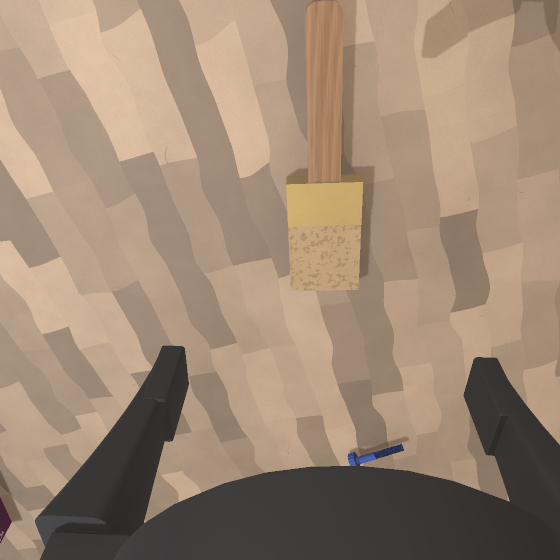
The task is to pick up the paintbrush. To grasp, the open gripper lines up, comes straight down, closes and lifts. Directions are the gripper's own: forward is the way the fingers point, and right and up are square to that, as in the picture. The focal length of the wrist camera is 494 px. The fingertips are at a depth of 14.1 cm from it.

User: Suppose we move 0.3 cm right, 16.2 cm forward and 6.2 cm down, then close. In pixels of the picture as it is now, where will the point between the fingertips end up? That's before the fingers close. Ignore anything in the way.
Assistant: (315, 269)

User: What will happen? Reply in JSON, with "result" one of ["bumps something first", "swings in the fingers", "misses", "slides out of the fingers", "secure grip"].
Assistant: {"result": "secure grip"}
